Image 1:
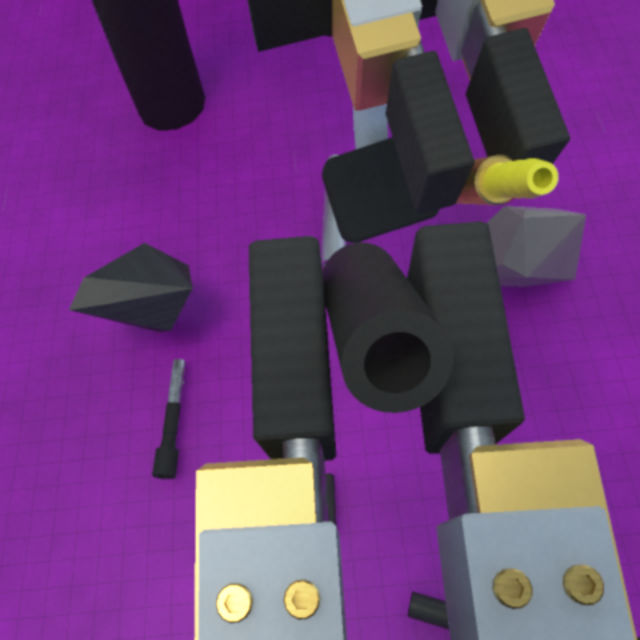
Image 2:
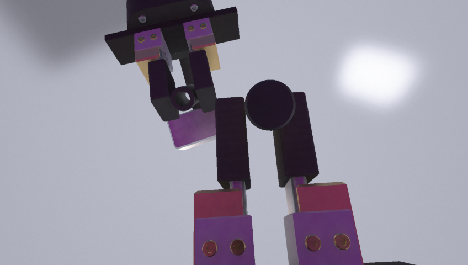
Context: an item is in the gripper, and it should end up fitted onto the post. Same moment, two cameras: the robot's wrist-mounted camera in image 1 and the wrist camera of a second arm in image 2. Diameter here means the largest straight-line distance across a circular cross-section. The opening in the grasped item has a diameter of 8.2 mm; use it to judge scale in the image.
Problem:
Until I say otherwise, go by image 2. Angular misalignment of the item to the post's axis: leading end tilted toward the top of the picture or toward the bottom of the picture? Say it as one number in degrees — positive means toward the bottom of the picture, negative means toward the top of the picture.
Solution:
+8
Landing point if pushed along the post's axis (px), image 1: (351, 272)

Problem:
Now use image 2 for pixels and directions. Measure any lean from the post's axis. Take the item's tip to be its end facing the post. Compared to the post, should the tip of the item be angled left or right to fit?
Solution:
Left.

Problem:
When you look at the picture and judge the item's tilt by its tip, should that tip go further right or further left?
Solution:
The tip should go further left.
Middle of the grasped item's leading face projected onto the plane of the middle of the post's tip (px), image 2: (177, 97)
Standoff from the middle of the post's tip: 1.1 cm
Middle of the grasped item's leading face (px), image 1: (359, 280)
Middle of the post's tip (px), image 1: (542, 178)
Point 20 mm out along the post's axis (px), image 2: (254, 109)
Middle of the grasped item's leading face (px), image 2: (182, 98)
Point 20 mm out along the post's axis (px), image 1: (597, 175)

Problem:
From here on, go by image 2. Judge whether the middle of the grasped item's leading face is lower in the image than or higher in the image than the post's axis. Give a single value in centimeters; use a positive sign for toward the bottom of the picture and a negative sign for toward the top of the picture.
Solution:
-0.6
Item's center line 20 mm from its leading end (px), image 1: (377, 318)
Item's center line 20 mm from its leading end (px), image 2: (188, 96)
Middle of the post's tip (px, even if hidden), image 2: (255, 108)
